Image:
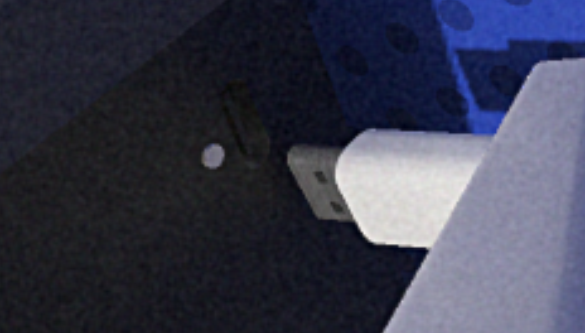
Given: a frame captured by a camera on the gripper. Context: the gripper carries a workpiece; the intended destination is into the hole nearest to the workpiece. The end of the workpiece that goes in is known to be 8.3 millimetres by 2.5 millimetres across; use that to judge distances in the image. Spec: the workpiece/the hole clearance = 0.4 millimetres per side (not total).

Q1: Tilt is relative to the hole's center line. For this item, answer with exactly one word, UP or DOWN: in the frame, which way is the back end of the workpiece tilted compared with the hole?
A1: UP
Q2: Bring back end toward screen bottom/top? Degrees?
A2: Toward screen bottom, 5.2°
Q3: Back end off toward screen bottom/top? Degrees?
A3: Toward screen top, 5.2°
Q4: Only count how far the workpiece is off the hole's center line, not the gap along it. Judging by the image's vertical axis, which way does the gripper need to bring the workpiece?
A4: Up
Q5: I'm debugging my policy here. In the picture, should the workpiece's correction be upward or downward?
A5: Upward
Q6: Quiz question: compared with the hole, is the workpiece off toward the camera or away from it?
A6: Away from it
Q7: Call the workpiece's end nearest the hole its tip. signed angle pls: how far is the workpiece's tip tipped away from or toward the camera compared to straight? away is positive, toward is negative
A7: +4.2°
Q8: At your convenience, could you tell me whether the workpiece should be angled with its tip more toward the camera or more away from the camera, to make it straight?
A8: Toward
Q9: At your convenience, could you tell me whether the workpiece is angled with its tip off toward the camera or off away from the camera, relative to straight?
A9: Away
